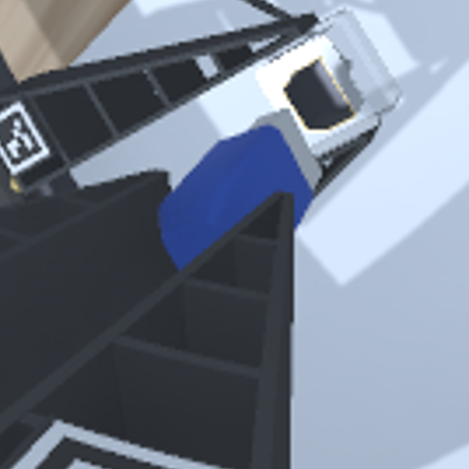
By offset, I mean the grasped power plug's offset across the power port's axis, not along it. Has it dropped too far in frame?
Yes

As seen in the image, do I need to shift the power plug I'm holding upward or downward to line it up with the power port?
upward

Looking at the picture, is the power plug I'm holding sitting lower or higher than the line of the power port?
lower

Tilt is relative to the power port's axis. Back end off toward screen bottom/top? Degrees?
Toward screen bottom, 3°

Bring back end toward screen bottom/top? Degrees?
Toward screen top, 3°

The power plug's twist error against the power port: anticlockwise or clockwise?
The twist error is clockwise.
